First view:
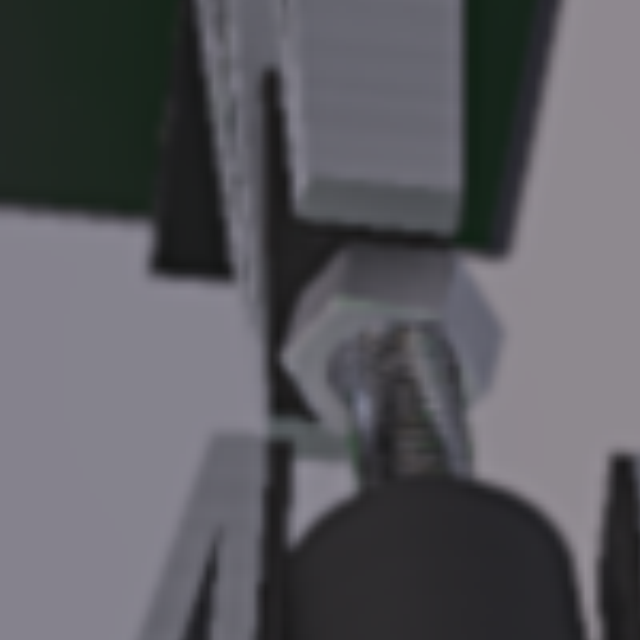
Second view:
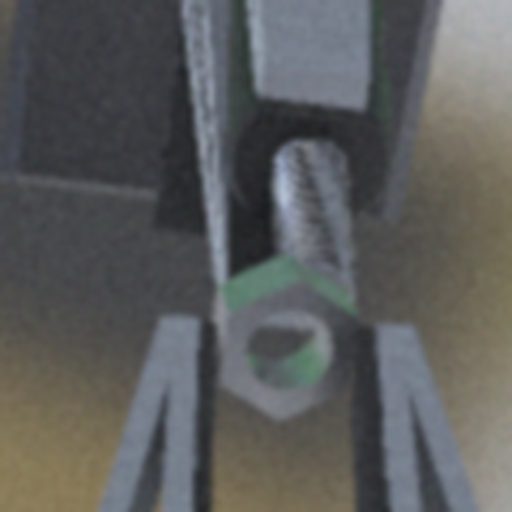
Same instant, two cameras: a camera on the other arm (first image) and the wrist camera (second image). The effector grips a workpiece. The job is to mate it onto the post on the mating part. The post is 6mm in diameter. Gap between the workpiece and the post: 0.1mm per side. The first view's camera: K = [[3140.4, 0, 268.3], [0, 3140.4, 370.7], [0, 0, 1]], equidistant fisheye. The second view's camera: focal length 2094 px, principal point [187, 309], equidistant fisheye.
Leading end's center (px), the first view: [384, 378]
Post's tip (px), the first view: [401, 365]
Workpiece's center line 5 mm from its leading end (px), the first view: [402, 316]
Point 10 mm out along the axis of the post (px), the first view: [388, 256]
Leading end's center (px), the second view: [277, 321]
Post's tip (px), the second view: [314, 297]
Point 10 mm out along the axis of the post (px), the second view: [317, 383]
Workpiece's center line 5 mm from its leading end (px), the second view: [288, 350]
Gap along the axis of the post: 2.7 mm
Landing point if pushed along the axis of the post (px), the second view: [276, 298]
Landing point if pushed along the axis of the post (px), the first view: [387, 409]
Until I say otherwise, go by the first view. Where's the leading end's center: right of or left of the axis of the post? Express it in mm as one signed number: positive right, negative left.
-1.0
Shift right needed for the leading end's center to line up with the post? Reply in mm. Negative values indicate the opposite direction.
1.0
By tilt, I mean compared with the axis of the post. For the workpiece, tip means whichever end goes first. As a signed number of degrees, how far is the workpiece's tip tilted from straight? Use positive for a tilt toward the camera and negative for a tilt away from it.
-5°
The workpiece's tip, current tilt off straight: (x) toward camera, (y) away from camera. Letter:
y
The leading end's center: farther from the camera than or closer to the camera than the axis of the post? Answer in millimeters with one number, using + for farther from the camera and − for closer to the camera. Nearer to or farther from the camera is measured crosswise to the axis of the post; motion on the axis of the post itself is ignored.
2.7
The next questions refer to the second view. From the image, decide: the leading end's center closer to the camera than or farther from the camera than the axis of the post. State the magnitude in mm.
0.1 mm farther
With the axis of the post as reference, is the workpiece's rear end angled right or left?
Right
